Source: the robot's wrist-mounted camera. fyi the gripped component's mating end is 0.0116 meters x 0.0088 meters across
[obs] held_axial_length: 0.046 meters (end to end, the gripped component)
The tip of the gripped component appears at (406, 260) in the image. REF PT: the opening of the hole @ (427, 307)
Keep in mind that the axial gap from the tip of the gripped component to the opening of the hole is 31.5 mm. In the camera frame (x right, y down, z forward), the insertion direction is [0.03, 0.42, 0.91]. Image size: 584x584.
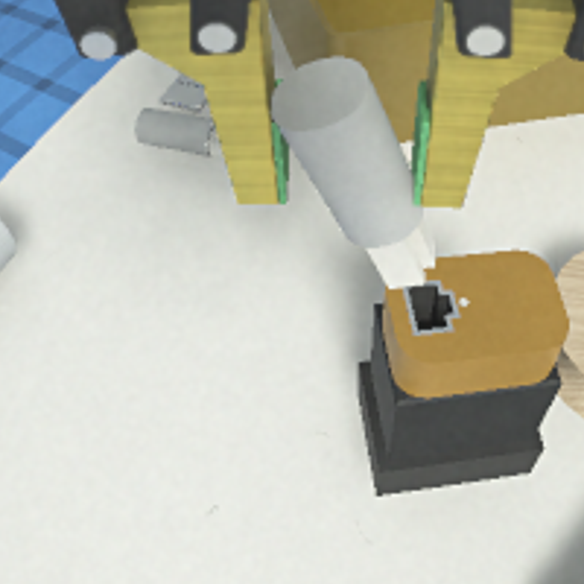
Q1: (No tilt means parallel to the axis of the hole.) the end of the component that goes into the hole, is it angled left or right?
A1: right
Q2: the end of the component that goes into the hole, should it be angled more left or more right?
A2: left
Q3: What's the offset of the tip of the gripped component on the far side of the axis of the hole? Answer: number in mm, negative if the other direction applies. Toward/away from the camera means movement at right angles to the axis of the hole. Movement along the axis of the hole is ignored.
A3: -11.8
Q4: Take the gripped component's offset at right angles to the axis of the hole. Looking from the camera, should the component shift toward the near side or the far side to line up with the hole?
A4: Far side
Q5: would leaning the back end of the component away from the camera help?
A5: yes
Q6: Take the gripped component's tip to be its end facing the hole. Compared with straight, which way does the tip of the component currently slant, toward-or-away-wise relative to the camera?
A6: Away from the camera
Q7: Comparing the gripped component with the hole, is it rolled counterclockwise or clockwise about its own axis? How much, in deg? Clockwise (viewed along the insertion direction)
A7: 10 degrees clockwise
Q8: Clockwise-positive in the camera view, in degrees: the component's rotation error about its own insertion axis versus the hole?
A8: 10°
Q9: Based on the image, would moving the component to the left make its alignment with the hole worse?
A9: Yes
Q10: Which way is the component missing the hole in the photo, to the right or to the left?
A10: It's missing it to the left.
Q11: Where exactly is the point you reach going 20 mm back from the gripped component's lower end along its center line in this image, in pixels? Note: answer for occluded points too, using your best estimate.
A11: (374, 197)
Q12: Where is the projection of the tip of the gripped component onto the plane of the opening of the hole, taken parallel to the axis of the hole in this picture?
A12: (396, 347)
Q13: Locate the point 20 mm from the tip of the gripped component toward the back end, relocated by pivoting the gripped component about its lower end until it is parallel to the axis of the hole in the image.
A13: (414, 187)
